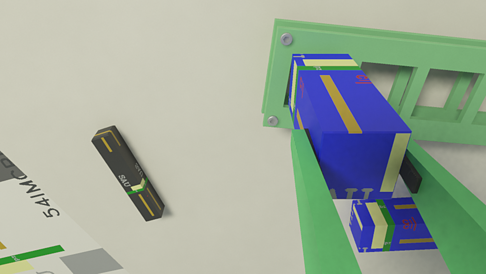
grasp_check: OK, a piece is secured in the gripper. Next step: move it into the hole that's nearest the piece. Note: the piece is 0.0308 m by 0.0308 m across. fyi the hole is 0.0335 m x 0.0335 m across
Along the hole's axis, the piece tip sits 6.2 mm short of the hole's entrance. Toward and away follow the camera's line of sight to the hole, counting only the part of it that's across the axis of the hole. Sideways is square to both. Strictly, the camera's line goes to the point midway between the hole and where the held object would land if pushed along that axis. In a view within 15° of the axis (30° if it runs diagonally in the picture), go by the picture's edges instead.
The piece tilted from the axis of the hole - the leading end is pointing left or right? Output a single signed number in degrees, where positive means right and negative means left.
0
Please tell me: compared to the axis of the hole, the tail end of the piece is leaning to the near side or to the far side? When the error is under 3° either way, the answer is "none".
none
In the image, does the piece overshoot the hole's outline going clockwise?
No.
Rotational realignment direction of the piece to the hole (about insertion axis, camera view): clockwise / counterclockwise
clockwise
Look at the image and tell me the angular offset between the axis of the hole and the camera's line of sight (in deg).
26°
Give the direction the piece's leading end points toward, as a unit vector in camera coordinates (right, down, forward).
[0.00, -0.53, 0.85]
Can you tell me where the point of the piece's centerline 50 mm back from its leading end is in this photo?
(337, 122)
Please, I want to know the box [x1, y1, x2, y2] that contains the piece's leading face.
[289, 54, 347, 103]
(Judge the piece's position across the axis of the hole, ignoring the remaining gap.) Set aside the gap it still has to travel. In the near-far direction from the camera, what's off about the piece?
It's too near the camera.
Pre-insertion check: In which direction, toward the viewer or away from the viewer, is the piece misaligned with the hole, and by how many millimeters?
Toward the viewer, 5.2 mm
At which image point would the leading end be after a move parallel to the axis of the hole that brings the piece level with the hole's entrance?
(314, 75)
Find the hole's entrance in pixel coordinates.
(315, 84)
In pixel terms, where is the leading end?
(316, 79)
